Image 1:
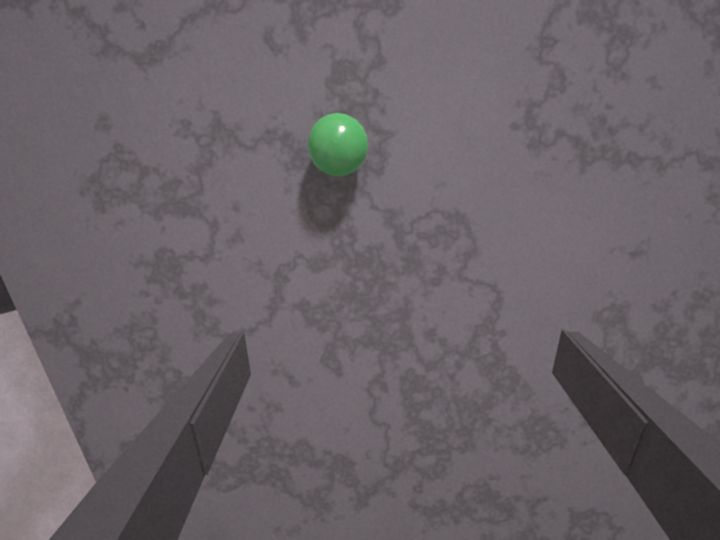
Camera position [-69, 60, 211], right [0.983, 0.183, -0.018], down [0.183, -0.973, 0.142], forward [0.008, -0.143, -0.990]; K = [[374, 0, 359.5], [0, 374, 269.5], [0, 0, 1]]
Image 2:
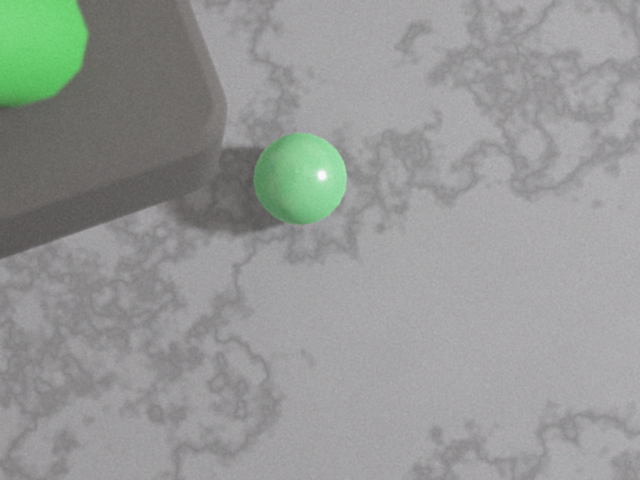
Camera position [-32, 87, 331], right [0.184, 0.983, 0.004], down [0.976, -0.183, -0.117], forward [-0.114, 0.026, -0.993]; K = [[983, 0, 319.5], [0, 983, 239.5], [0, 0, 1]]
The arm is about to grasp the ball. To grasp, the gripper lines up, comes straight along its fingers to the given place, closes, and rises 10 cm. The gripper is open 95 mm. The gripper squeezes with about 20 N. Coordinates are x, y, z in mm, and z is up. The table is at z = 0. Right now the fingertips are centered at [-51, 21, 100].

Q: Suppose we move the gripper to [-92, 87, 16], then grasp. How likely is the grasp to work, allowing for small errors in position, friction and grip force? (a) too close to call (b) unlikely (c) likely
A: c

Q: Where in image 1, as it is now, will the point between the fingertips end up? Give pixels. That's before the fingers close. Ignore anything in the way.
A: [331, 156]

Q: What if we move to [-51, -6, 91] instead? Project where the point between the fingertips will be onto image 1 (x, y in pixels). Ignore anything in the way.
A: [382, 419]

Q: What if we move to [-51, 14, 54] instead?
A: [387, 330]

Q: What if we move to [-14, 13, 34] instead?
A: [460, 334]

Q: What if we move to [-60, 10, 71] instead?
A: [364, 348]
